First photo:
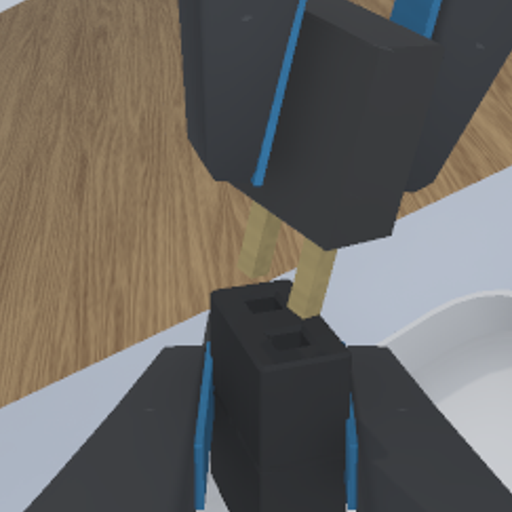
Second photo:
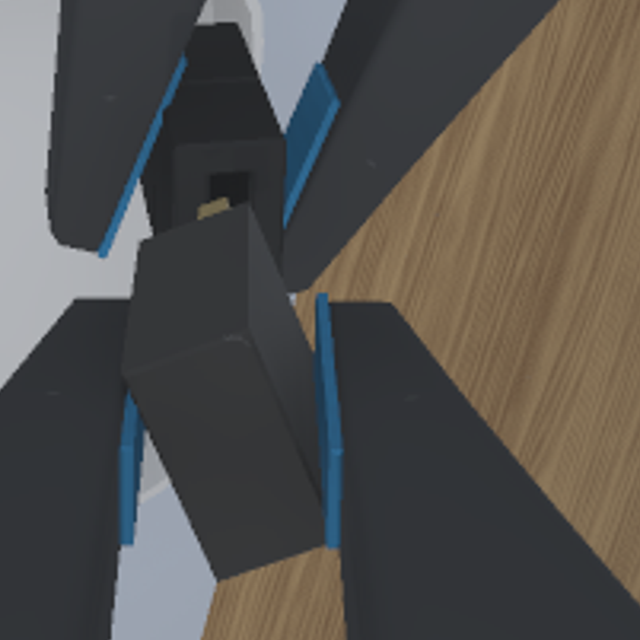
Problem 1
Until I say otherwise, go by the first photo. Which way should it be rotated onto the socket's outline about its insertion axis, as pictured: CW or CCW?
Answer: CW

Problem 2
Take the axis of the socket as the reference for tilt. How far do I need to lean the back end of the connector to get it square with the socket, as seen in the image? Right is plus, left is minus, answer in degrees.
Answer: -12°

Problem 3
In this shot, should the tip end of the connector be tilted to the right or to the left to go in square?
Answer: It should be tilted to the right.

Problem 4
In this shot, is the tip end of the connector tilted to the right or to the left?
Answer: It's tilted to the left.

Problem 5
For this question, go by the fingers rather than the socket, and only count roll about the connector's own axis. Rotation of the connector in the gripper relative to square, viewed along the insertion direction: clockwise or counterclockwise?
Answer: Counterclockwise

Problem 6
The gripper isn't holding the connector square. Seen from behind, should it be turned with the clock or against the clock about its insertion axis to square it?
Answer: It should be turned with the clock.

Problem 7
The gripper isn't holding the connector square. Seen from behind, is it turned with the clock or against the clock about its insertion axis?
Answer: It's turned against the clock.

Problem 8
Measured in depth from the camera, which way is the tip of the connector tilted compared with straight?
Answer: Away from the camera

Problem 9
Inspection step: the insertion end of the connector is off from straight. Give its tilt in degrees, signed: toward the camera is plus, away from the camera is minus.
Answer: -3°

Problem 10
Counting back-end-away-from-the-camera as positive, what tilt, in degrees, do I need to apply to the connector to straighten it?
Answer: 3 degrees
